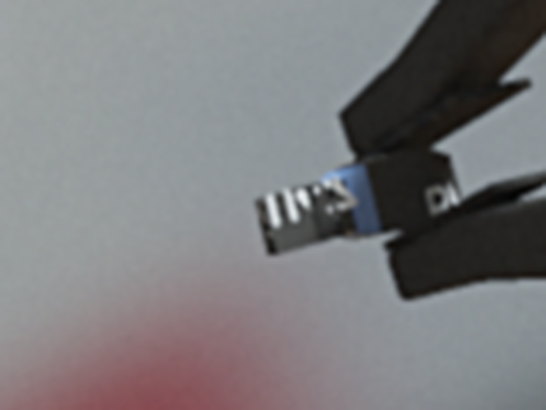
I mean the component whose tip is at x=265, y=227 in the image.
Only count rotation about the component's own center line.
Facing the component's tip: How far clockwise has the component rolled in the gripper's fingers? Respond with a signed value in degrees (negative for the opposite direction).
10.3

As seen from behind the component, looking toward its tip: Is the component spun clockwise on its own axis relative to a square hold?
no
